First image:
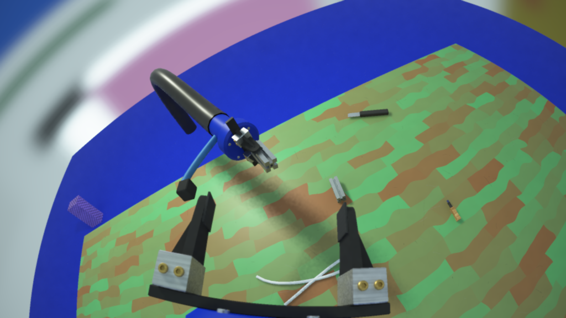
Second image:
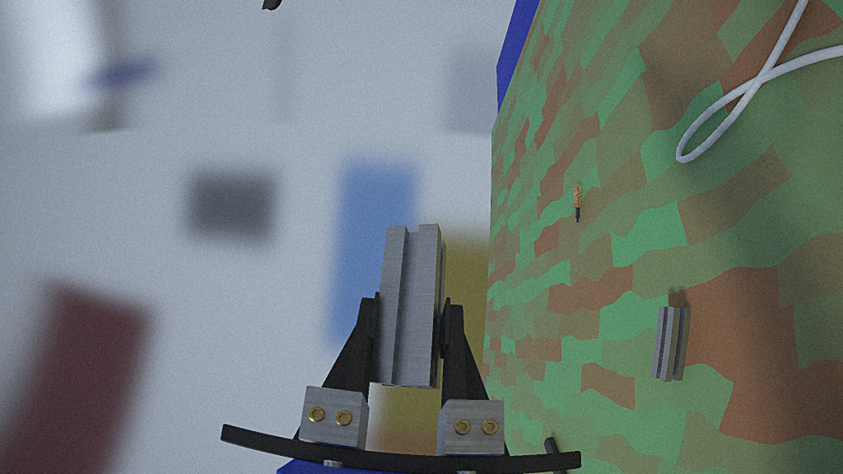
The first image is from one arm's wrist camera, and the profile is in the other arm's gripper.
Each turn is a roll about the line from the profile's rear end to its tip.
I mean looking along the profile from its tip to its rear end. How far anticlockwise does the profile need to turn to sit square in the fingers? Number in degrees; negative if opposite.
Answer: 15

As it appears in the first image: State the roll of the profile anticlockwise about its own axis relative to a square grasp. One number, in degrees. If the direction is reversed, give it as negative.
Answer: -15

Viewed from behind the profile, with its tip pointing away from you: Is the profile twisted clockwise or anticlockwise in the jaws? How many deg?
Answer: Anticlockwise, 15°

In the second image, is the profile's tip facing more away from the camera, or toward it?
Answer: Away
